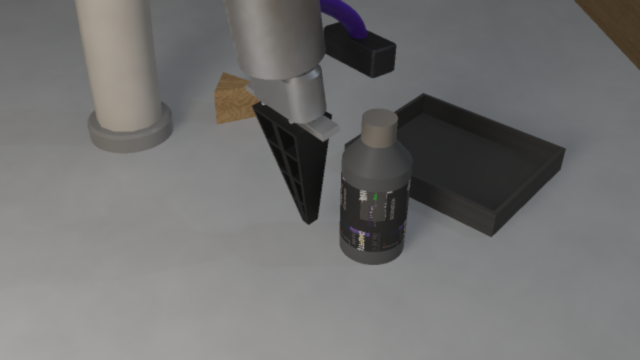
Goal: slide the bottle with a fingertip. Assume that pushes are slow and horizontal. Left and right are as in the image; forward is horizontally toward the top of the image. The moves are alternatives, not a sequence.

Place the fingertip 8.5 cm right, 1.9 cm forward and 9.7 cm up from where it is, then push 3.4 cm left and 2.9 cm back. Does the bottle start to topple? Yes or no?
Yes

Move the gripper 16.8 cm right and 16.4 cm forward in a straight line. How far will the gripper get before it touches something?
About 1.9 cm
